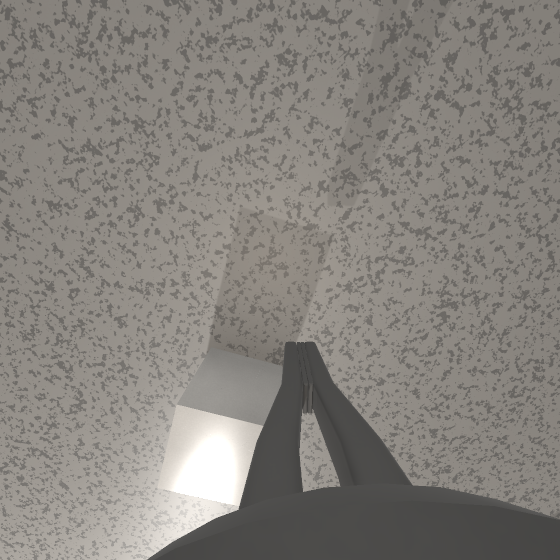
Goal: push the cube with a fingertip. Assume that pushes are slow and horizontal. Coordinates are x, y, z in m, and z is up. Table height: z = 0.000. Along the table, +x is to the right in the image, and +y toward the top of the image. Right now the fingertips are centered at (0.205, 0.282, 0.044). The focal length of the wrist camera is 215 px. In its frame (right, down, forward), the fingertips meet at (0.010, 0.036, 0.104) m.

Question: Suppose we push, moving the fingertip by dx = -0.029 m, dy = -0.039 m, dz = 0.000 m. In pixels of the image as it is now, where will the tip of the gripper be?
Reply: (243, 421)

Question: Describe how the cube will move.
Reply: It slides along with almost no turn.

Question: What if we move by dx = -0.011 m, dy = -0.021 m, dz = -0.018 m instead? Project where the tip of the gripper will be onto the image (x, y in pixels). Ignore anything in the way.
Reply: (277, 368)

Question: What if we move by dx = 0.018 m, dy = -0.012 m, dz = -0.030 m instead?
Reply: (324, 344)

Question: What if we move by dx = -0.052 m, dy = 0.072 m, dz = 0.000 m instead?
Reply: (178, 197)

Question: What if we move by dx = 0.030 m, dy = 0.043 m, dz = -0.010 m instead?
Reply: (360, 263)

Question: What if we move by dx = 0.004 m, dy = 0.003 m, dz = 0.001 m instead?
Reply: (308, 348)

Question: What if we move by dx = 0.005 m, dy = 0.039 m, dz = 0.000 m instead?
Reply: (312, 273)

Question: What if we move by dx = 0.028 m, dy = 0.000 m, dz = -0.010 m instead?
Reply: (350, 343)
